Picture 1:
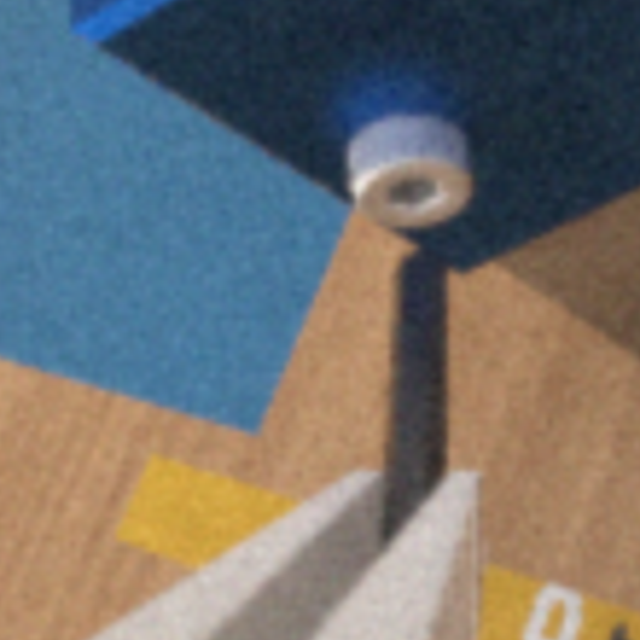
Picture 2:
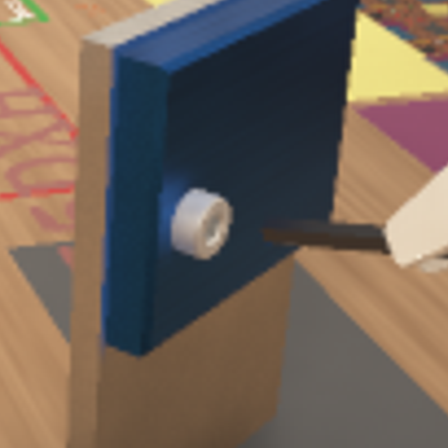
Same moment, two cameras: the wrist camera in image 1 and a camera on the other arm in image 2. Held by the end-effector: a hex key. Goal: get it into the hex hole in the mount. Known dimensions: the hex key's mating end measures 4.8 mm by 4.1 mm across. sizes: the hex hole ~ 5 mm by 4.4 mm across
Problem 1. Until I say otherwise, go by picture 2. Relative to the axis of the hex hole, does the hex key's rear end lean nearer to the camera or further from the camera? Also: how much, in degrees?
Nearer, 6 degrees
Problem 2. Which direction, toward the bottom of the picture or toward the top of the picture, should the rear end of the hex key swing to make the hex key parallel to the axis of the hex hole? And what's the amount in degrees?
Down, 12 degrees
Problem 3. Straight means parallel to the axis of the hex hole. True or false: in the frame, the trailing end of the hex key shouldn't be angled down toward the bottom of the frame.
False
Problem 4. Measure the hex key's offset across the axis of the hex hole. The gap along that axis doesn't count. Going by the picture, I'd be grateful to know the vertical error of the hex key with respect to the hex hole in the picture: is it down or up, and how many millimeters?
Up, 2.5 mm
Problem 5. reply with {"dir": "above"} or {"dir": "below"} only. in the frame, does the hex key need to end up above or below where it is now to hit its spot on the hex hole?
{"dir": "below"}
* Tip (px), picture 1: (421, 265)
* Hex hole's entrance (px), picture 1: (413, 195)
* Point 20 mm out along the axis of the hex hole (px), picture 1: (439, 386)
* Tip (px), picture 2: (267, 230)
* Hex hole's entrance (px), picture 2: (214, 228)
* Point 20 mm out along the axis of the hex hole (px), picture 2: (320, 264)
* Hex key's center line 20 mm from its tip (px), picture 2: (378, 239)
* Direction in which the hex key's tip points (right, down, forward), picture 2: [-0.79, -0.12, 0.60]
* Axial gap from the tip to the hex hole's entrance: 9.2 mm
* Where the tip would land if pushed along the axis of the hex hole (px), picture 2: (219, 214)
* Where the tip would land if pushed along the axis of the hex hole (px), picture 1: (410, 180)
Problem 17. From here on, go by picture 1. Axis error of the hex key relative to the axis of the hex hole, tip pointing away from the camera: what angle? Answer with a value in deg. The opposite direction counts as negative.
11
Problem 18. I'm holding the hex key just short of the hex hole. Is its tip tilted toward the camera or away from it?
Away from the camera.
